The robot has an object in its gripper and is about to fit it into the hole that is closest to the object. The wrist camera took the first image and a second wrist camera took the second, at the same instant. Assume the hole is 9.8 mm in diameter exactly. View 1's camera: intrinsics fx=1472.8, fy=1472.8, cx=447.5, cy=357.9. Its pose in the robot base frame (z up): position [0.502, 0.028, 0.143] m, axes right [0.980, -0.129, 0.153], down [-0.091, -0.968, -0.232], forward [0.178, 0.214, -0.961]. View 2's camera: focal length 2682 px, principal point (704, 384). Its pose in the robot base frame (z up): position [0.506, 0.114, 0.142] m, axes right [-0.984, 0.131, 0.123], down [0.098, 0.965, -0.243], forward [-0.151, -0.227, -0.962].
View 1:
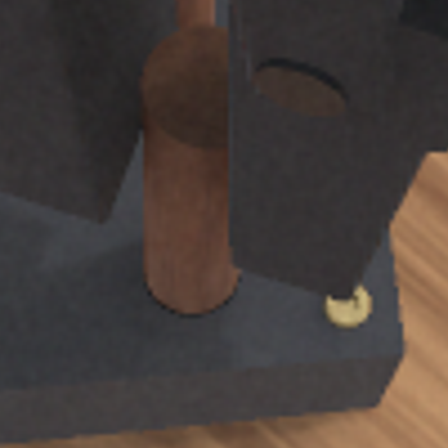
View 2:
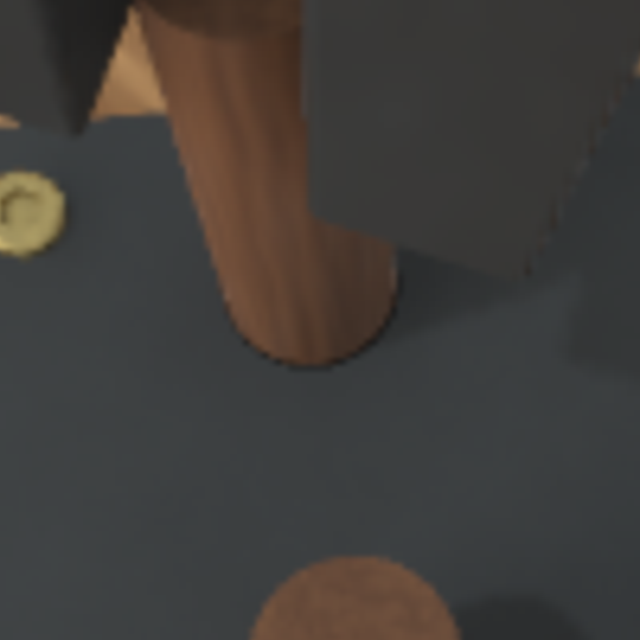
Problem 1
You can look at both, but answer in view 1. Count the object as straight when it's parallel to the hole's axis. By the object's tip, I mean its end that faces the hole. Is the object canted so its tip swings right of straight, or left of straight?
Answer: Left
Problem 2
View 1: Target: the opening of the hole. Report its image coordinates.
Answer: (191, 269)
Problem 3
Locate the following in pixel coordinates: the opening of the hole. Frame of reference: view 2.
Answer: (310, 283)
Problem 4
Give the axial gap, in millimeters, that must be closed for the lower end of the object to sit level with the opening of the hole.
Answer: 0 mm
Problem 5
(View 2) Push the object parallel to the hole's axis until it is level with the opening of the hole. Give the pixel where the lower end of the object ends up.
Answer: (310, 283)
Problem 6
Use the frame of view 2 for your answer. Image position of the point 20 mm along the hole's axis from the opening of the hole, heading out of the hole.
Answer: (303, 168)
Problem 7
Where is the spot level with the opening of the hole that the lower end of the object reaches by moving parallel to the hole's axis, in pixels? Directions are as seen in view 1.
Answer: (191, 269)
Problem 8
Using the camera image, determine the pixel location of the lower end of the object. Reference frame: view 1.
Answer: (191, 268)
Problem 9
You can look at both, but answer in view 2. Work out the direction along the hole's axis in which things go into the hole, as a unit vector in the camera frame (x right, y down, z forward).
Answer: [-0.12, 0.24, 0.96]
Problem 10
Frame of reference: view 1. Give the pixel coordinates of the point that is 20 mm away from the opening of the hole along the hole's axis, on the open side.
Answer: (188, 204)
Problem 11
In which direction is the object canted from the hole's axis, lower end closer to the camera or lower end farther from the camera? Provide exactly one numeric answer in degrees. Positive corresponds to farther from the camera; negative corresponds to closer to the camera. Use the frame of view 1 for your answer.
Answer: 1
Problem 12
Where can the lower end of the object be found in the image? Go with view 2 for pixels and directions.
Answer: (310, 282)
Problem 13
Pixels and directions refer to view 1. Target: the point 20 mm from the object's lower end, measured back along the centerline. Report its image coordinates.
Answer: (197, 206)
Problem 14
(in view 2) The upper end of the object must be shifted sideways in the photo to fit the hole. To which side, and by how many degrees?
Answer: Right, 2°
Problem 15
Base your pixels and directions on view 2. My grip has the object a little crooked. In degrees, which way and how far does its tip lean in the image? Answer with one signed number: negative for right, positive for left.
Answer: -2°
